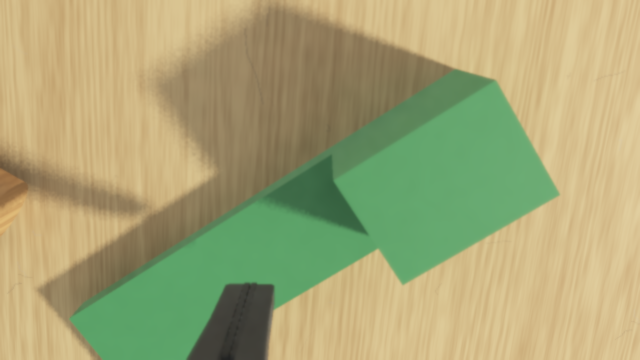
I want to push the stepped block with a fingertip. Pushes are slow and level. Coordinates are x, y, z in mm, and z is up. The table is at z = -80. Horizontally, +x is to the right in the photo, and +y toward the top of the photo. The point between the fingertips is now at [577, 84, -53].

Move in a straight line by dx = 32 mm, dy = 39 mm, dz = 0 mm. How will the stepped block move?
It slides, and turns clockwise by about 5° (seen from above).

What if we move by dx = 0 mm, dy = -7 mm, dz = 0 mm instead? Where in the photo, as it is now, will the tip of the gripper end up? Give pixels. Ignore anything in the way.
[251, 315]
